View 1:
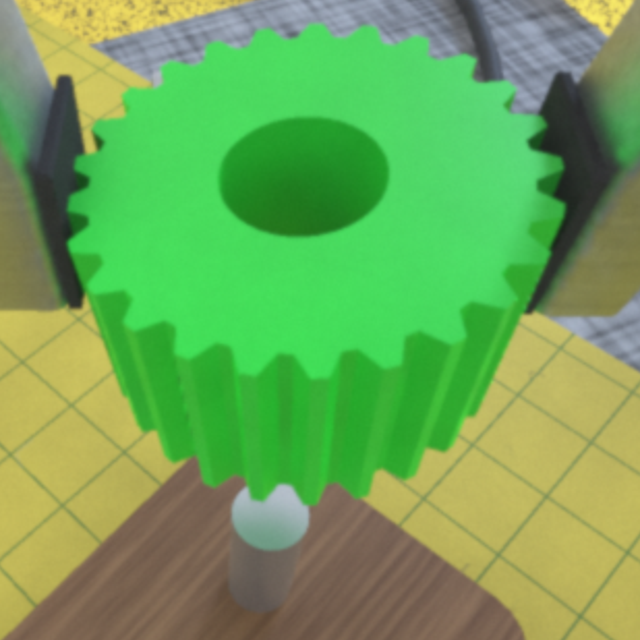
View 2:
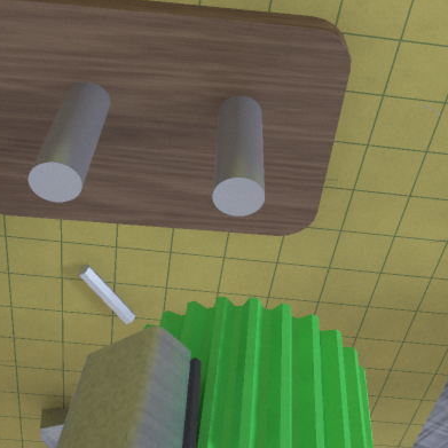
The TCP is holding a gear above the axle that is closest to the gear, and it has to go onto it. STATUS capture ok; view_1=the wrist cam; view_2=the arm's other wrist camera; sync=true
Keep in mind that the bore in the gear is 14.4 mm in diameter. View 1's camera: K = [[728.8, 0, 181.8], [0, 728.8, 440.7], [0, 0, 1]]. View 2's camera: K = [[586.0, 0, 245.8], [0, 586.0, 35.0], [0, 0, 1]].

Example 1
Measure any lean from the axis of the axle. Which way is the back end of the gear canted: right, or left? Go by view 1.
It's canted left.

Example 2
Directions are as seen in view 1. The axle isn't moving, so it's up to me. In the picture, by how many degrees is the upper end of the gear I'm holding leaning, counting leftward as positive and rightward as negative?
4°

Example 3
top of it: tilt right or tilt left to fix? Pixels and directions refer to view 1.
right

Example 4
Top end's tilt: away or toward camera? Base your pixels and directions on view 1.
toward

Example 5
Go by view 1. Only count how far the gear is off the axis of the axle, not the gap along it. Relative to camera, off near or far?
Far
